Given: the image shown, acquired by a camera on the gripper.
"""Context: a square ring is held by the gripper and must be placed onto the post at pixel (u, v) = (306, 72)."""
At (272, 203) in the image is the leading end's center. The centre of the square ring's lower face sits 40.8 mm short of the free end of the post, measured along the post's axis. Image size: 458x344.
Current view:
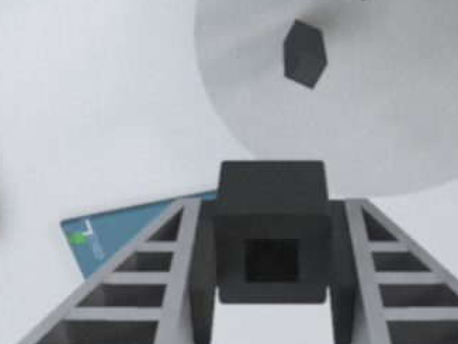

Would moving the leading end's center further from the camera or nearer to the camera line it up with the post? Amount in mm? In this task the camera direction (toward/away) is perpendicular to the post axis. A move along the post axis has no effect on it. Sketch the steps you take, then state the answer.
Leading end at (272, 203), post at (306, 72)
Gap along the axis ≈ 40.8 mm
Pushed straight on, it lands at (272, 104)
Its miss has a component of 30.5 px further from the camera
Scale that way ≈ 4.18 px/mm
Offset = 30.5 / 4.18 = 7.3 mm
So: Nearer, 7.3 mm
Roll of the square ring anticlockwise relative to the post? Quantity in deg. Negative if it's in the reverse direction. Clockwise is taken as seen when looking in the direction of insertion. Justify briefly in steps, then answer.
Across its leading end, its midline runs from (222, 203) to (323, 203)
Matched to the post, that would run from (226, 184) to (317, 221)
So it's rolled about 26° anticlockwise
So: 26
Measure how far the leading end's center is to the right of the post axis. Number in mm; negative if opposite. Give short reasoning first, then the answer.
Leading end at (272, 203), post at (306, 72)
Gap along the axis ≈ 40.8 mm
Pushed straight on, it lands at (272, 104)
Its miss has a component of 35.4 px to the left
Scale that way ≈ 4.6 px/mm
Offset = 35.4 / 4.6 = 7.7 mm
So: -7.7
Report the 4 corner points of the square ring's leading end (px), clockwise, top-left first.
(220, 159), (325, 159), (321, 244), (223, 244)
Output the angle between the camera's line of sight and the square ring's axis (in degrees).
32 degrees
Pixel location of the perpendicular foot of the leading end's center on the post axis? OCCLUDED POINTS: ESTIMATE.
(316, 164)
